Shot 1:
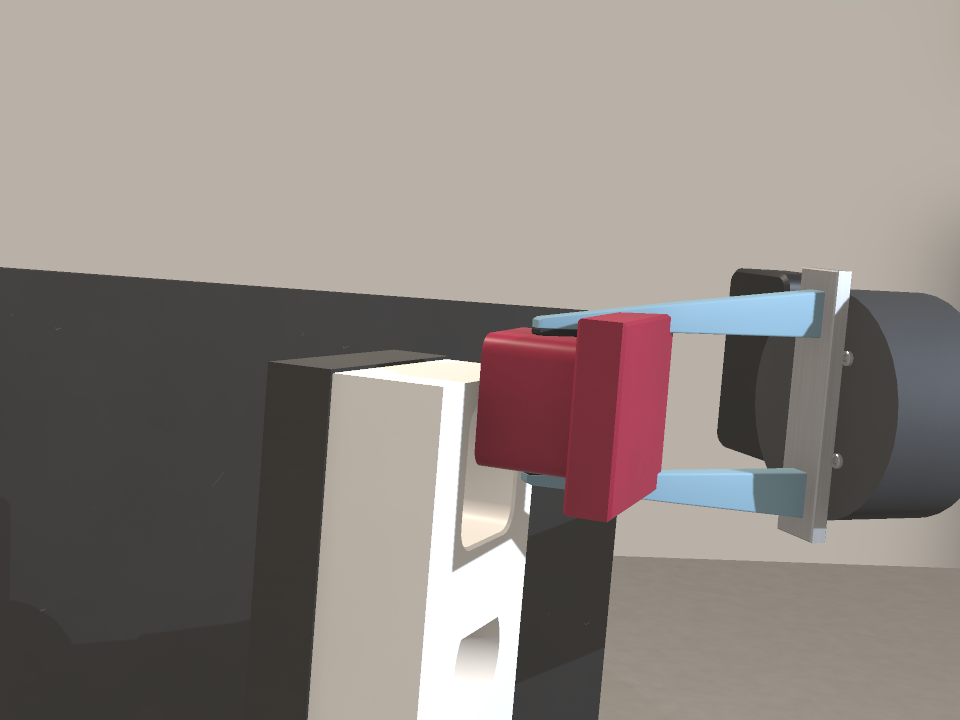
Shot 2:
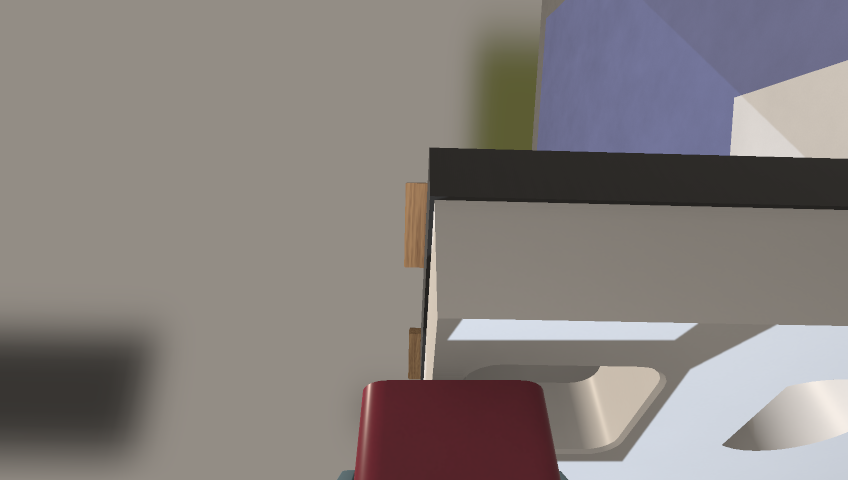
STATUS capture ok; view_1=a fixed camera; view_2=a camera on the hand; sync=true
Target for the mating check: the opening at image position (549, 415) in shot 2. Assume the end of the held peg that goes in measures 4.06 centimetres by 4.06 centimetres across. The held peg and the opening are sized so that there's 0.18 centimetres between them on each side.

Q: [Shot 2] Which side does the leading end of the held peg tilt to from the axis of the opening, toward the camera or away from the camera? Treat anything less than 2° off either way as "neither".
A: neither
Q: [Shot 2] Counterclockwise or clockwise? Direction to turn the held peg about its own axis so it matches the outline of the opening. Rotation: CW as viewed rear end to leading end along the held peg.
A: Clockwise
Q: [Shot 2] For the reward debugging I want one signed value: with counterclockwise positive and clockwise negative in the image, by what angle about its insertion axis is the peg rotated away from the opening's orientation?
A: 2°
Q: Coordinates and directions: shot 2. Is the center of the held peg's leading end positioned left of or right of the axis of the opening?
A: Left
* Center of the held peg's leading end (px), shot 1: (502, 394)
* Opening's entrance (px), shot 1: (493, 470)
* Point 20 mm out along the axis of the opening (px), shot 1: (553, 479)
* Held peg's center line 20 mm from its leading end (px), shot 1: (563, 402)
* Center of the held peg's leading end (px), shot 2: (450, 422)
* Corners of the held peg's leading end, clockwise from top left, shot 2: (360, 380), (547, 380), (521, 455), (373, 455)
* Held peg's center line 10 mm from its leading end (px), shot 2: (452, 464)
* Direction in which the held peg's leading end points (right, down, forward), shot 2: [0.00, -0.69, 0.72]
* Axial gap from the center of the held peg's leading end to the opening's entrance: 0.15 cm
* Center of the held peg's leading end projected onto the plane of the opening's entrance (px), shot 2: (450, 416)
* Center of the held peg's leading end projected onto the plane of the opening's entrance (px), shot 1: (498, 393)
